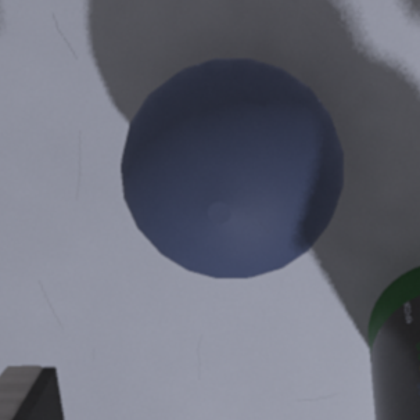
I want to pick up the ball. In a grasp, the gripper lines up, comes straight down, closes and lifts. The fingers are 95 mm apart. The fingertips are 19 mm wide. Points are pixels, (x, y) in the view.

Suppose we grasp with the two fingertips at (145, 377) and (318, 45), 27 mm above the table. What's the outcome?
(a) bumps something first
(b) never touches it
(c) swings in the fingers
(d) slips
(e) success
e
